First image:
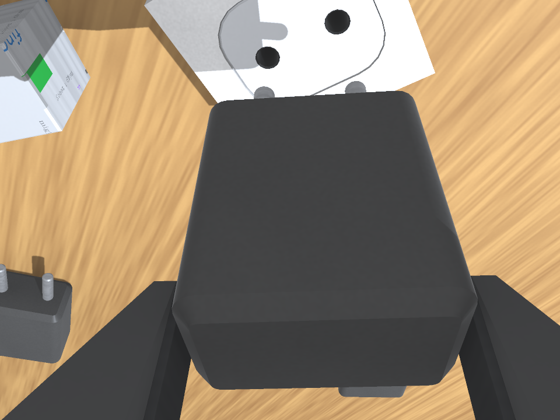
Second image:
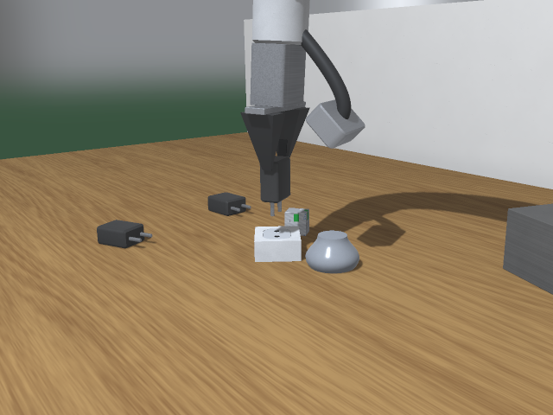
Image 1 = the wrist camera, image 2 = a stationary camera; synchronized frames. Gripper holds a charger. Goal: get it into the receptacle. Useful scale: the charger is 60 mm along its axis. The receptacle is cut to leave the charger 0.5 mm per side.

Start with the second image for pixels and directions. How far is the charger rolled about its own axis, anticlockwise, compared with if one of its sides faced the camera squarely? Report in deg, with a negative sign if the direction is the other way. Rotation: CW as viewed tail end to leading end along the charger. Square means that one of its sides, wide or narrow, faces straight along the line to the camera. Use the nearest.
-24
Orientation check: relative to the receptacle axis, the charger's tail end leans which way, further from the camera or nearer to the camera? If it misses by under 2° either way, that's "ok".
ok
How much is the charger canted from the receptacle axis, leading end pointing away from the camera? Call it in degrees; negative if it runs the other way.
0
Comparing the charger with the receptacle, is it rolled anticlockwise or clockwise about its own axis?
Clockwise
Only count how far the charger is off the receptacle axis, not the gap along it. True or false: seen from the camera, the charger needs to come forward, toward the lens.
False
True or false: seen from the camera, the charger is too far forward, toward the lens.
True
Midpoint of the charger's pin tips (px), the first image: (309, 91)
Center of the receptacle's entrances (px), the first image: (301, 40)
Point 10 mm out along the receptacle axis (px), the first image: (302, 61)
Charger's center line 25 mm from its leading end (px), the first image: (313, 170)
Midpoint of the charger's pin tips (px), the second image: (276, 213)
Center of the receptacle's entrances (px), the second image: (276, 233)
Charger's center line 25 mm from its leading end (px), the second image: (275, 191)
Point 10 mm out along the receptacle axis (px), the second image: (276, 224)
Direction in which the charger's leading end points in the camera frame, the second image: [0.02, 0.96, 0.26]
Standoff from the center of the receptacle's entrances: 0.0229 m
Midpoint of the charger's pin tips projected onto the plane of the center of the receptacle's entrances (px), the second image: (276, 234)
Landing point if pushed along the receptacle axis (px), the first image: (306, 39)
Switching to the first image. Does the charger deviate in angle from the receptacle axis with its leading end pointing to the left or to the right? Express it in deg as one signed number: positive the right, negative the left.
0
